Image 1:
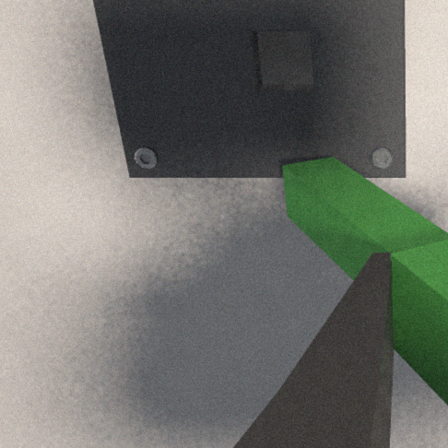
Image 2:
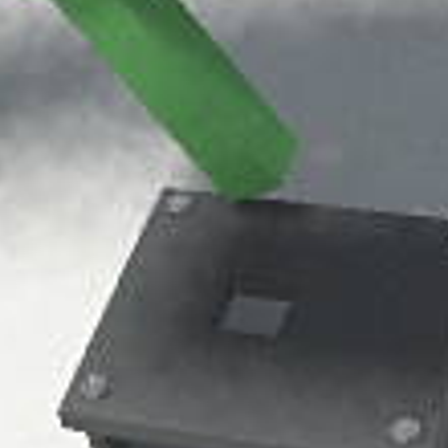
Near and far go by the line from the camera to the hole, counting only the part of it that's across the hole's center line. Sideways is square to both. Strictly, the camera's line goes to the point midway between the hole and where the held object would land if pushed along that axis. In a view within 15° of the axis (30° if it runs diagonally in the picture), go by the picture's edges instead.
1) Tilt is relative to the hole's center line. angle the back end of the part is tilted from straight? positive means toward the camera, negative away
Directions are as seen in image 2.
-11.6°

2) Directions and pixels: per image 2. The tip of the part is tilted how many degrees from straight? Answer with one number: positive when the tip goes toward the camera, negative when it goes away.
+11.6°

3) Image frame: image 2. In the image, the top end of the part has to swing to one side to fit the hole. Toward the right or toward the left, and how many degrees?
Toward the right, 27.5°

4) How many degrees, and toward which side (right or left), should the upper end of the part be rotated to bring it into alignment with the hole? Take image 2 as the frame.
27.5° to the right

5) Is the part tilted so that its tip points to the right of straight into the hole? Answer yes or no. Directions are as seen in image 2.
yes

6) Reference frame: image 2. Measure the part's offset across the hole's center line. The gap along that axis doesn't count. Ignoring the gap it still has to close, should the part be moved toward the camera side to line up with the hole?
Yes

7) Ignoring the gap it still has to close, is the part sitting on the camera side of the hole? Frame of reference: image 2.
No

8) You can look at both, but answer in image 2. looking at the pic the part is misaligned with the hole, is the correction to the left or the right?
to the left
